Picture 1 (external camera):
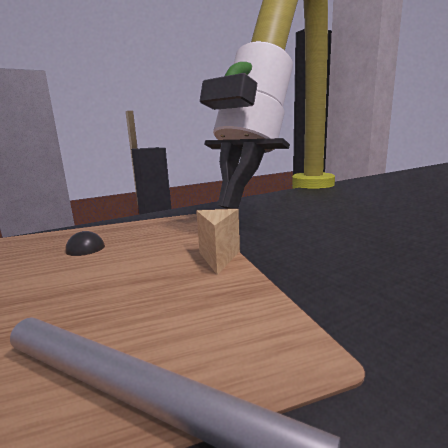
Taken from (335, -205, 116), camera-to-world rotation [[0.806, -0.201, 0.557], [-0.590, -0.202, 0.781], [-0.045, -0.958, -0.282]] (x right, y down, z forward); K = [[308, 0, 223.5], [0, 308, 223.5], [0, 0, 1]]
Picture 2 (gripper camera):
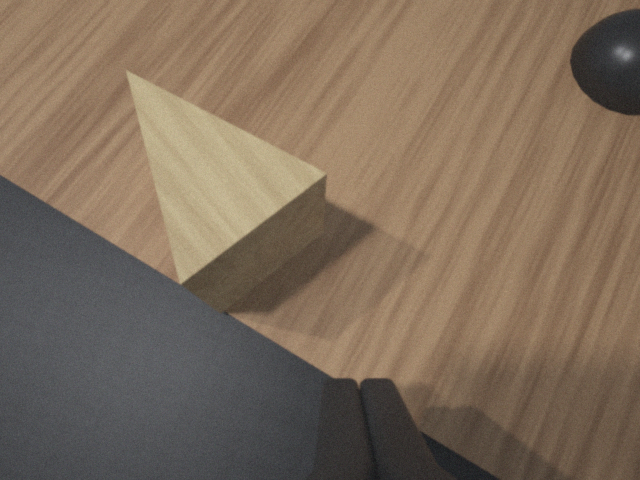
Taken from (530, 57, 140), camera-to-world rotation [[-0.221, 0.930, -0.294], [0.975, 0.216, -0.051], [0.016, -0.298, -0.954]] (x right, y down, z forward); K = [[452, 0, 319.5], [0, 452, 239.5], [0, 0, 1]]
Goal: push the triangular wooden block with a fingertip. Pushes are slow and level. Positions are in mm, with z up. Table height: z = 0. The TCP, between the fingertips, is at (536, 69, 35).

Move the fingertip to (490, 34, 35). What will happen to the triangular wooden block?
It slides, and turns counterclockwise by about 20° (seen from above).

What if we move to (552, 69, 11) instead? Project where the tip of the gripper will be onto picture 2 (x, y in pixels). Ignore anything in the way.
(337, 476)

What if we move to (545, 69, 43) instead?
(353, 474)
